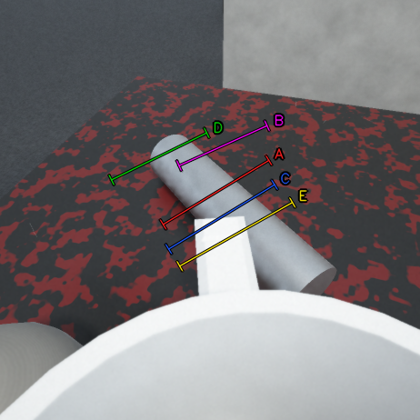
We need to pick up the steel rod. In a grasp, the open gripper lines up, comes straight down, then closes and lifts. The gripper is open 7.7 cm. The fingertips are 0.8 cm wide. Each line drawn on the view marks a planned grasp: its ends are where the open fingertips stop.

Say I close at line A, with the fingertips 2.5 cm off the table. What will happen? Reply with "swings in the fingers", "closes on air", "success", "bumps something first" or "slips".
slips
